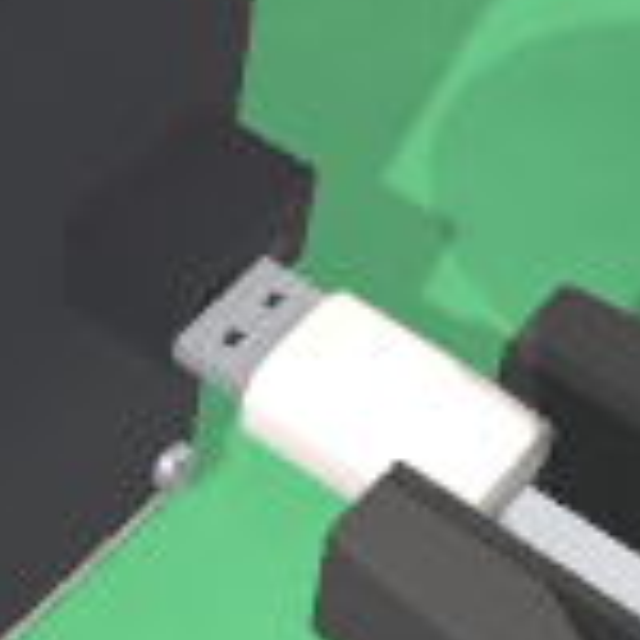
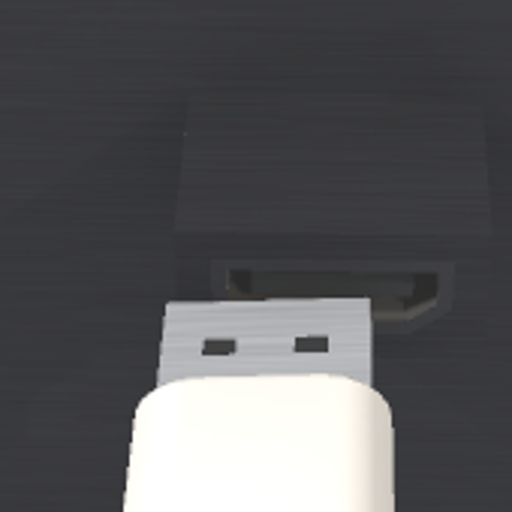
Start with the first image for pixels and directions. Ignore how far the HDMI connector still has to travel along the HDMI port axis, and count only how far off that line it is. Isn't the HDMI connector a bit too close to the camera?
Yes
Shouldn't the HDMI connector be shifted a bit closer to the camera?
No
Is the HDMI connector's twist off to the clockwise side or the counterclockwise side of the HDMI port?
counterclockwise
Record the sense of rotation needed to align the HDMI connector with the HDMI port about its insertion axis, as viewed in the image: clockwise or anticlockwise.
clockwise
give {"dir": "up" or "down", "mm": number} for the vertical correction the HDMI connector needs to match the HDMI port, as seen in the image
{"dir": "up", "mm": 4.7}
